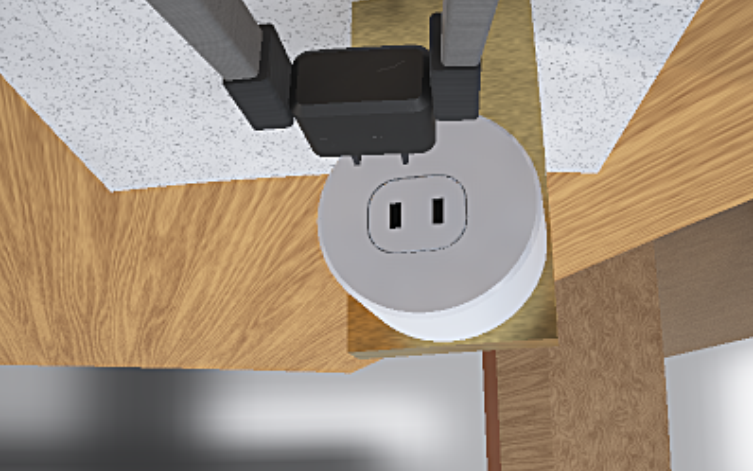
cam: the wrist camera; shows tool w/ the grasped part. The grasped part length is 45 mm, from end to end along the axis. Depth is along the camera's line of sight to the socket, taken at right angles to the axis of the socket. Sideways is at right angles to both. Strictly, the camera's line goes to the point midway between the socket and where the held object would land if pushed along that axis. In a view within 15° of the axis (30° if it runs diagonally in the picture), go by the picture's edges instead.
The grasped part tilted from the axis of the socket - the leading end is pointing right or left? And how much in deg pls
6° left

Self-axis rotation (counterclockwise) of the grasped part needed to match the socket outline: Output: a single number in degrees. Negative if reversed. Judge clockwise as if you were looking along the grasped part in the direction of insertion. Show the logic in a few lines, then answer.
Across its leading end, its midline runs from (355, 155) to (408, 153)
Matched to the socket, that would run from (355, 156) to (408, 152)
So it's rolled about 2° clockwise
Final answer: +2

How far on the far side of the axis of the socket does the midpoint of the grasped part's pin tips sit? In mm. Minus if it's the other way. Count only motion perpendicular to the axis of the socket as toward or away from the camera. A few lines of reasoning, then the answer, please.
Leading end at (382, 154), socket at (416, 213)
Gap along the axis ≈ 24.2 mm
Pushed straight in, it lands at (403, 188)
Its miss has a component of 27.8 px to the far side
Scale that way ≈ 3.03 px/mm
Offset = 27.8 / 3.03 = 9.2 mm
Final answer: +9.2

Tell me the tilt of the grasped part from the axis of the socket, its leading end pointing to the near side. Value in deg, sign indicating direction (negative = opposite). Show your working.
Leading end at (382, 154)
30 mm back along its center line: (368, 106)
If it were straight, that would be at (348, 100)
The difference has a component of 14.2 px to the near side
At about 3.52 px/mm, that's 14.2 / 3.52 = 4.0 mm
Its rear end leans asin(4.0 / 30) = 8° that way, so its leading end points to the far side
Final answer: -8
